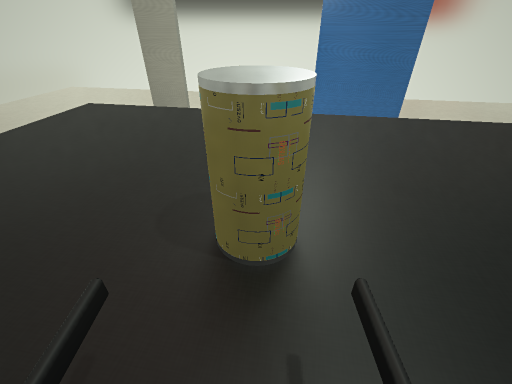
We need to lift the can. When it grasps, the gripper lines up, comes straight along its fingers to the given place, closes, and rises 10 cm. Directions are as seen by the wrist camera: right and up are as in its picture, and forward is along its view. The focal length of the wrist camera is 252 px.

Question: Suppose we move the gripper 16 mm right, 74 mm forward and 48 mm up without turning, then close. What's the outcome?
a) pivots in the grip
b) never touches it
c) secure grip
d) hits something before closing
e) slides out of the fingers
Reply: c

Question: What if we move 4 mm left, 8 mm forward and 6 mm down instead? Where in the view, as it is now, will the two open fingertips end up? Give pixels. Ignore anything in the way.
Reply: [109, 292] and [335, 292]

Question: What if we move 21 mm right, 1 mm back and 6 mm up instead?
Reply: [161, 269] and [408, 269]

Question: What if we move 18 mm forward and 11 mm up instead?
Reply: [131, 245] and [336, 245]

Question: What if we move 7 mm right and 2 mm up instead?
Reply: [125, 279] and [369, 279]

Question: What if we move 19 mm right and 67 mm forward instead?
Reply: [197, 246] and [341, 246]

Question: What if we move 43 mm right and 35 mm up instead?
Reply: [219, 193] and [463, 193]

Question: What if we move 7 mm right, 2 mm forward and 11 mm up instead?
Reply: [128, 256] and [368, 256]

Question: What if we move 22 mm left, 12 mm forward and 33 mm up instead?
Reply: [72, 198] and [290, 198]
